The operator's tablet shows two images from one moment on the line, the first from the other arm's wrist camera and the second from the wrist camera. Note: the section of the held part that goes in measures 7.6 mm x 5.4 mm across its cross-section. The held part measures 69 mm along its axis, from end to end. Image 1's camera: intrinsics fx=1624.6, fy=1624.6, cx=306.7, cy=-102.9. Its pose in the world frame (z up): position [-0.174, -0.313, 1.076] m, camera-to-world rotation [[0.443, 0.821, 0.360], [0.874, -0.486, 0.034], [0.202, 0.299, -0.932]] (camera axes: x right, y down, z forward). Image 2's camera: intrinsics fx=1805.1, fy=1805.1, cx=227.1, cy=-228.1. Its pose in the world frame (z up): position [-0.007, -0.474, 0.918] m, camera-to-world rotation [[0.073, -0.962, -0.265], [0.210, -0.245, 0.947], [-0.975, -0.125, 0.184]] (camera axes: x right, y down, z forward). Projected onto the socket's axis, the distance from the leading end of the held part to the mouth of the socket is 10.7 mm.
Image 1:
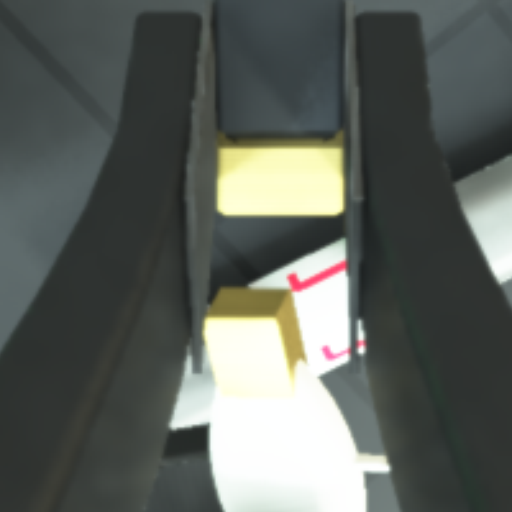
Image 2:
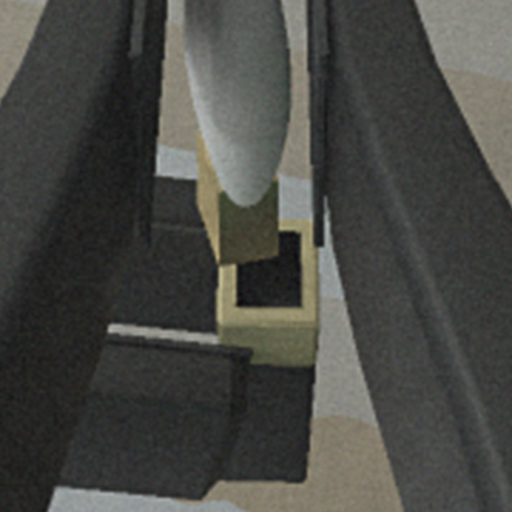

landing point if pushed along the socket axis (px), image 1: (245, 206)
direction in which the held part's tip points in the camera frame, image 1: [-0.19, -0.93, -0.31]

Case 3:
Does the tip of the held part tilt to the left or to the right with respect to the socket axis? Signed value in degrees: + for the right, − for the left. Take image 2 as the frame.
+2

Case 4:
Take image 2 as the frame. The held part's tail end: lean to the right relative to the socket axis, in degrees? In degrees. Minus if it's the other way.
-2
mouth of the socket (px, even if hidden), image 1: (281, 189)
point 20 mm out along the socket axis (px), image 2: (275, 138)
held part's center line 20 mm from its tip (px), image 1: (287, 473)
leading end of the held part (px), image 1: (247, 303)
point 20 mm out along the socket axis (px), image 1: (282, 365)
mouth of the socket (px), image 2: (269, 268)

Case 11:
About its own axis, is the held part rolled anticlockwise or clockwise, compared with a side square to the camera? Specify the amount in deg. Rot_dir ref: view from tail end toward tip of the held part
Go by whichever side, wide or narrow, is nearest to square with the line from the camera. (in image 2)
anticlockwise, 15 degrees
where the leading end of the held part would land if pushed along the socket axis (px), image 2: (236, 298)
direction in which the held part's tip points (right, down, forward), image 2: [0.01, 0.86, 0.51]

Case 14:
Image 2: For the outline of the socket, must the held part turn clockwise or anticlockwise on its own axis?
clockwise

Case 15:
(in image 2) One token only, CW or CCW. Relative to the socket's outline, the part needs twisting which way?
CW

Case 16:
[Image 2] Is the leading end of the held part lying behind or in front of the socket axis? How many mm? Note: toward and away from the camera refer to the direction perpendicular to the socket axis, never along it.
in front, 3.4 mm

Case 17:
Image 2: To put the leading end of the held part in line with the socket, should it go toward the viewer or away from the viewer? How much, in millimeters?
away, 3.4 mm
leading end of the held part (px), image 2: (237, 232)
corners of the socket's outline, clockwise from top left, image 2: (237, 230), (300, 232), (301, 308), (236, 306)

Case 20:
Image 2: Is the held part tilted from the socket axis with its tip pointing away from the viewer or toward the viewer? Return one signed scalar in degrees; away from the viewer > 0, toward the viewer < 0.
-11

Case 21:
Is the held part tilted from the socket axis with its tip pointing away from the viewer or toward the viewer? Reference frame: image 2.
toward

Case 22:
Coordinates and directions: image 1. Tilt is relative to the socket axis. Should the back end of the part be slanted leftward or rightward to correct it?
It should be slanted leftward.

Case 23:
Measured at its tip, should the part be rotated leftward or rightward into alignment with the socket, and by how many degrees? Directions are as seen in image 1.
Rightward, 11°
